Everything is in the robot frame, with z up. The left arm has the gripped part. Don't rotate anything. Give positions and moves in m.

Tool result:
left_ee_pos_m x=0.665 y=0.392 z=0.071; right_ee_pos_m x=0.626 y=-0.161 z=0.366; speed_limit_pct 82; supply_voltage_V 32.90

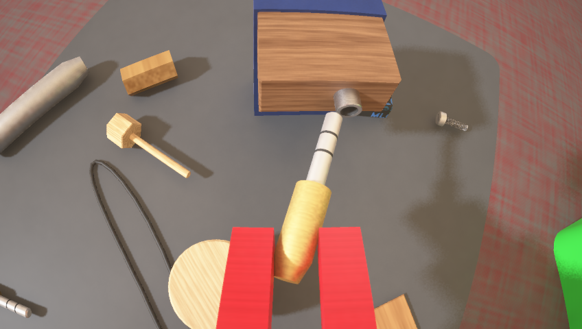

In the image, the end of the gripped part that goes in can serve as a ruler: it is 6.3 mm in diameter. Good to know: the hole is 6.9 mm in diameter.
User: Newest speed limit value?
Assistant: 82%
